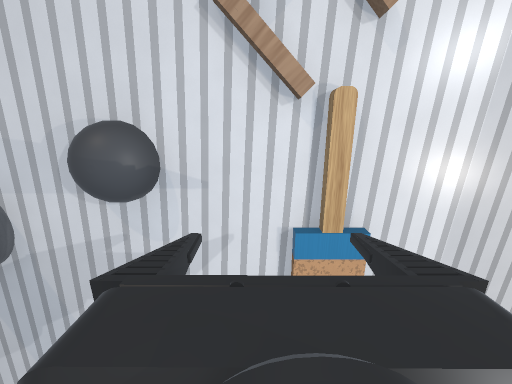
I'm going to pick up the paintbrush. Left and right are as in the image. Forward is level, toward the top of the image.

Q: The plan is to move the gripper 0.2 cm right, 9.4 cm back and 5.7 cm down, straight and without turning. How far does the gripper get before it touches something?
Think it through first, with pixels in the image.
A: Path of the gripper's tip: (275, 237) to (270, 301)
Height above the table: 7.8 cm to 2.1 cm
Nothing is in the way.
Answer: All the way
